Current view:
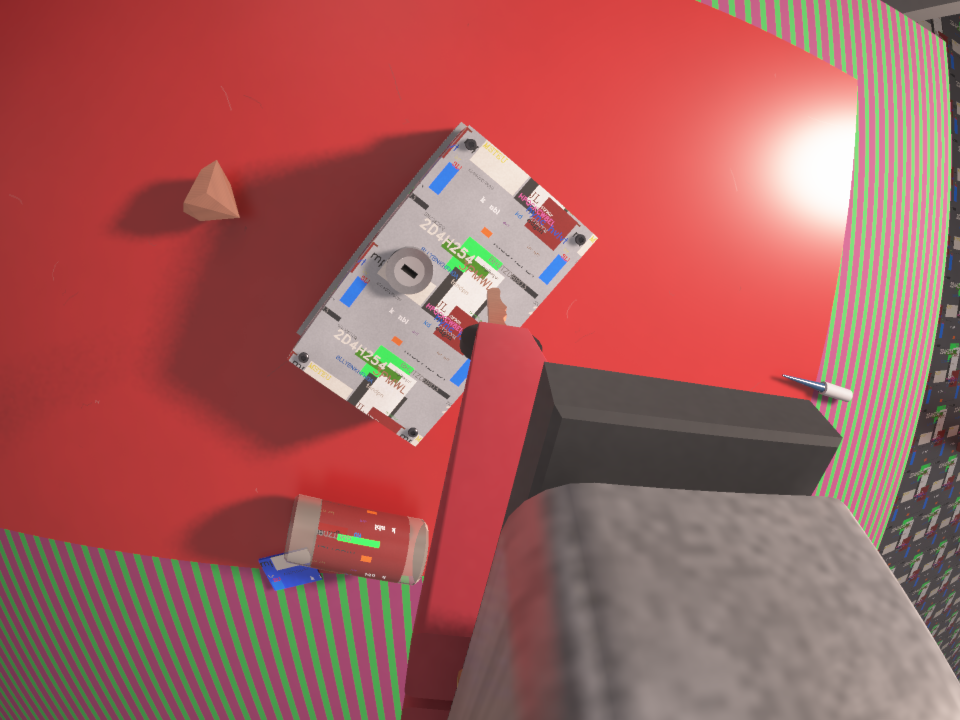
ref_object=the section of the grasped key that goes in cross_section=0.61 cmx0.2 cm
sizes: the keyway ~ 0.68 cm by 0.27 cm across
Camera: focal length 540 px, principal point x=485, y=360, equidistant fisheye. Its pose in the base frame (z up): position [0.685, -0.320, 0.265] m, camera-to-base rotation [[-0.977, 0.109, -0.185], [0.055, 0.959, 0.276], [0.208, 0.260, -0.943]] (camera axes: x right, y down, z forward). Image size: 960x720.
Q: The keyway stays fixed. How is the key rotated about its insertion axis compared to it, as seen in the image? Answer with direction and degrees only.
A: counterclockwise 31 degrees
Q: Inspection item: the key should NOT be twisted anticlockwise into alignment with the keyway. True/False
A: True
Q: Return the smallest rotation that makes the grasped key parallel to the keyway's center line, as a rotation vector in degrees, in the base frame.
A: [6, -6, 0]
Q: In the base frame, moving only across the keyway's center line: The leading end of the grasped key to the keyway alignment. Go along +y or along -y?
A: -y
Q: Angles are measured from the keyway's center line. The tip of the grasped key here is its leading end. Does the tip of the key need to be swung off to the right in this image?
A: No.
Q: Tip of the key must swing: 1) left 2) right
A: 1
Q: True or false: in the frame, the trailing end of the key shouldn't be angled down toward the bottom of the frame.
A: True
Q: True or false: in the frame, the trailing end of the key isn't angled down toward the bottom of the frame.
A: False
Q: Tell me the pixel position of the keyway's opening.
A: x=409, y=271
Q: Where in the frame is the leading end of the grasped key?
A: x=495, y=290
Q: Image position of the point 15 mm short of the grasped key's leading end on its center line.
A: x=497, y=306
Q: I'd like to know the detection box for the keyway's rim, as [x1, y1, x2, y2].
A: [400, 263, 418, 279]
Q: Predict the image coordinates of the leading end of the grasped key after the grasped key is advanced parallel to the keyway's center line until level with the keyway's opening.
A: x=485, y=271
